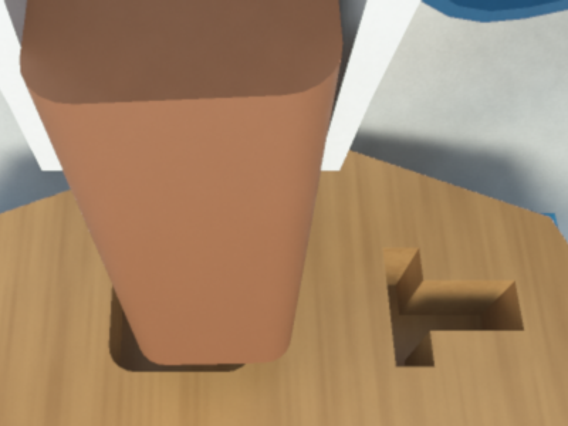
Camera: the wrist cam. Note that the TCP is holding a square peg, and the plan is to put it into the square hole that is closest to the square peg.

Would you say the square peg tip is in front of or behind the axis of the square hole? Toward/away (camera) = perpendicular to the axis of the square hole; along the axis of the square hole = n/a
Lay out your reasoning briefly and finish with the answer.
Tip at (214, 293), square hole at (181, 305)
Gap along the axis ≈ 11.3 mm
Pushed straight in, it lands at (213, 315)
Its miss has a component of 10.9 px toward the viewer
Scale that way ≈ 4.25 px/mm
Offset = 10.9 / 4.25 = 2.6 mm
Final answer: in front

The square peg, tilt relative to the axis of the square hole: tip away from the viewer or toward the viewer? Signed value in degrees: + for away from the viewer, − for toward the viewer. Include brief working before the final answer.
Tip at (214, 293)
50 mm back along its center line: (196, 129)
If it were straight, that would be at (220, 128)
The difference has a component of 0.2 px toward the viewer
At about 6.37 px/mm, that's 0.2 / 6.37 = 0.0 mm
Its tail end leans asin(0.0 / 50) = 0° that way
Final answer: 0

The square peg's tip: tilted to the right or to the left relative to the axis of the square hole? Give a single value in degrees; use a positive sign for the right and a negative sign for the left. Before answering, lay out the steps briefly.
Tip at (214, 293)
50 mm back along its center line: (196, 129)
If it were straight, that would be at (220, 128)
The difference has a component of 23.6 px to the left
At about 7.76 px/mm, that's 23.6 / 7.76 = 3.0 mm
Its tail end leans asin(3.0 / 50) = 3° that way, so its tip points to the right
Final answer: 3
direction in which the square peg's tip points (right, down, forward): [0.06, 0.35, 0.93]
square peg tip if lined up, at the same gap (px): (179, 282)
